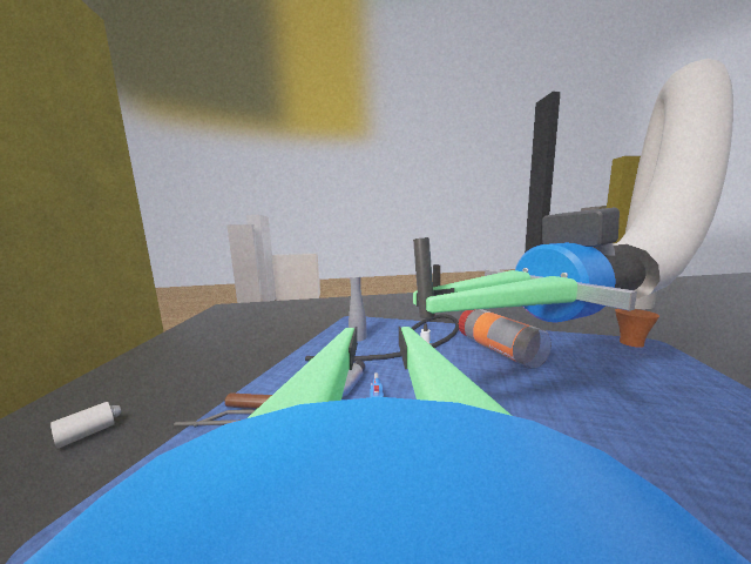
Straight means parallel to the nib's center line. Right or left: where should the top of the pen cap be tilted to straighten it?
right
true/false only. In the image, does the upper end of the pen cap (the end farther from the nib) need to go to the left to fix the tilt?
false
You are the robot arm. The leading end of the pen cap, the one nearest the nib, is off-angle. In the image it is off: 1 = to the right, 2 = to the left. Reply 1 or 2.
1
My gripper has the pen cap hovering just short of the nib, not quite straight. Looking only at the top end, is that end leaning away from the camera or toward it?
Away from the camera.
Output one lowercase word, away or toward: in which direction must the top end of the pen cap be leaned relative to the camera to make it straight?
toward
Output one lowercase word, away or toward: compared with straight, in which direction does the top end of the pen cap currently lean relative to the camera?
away
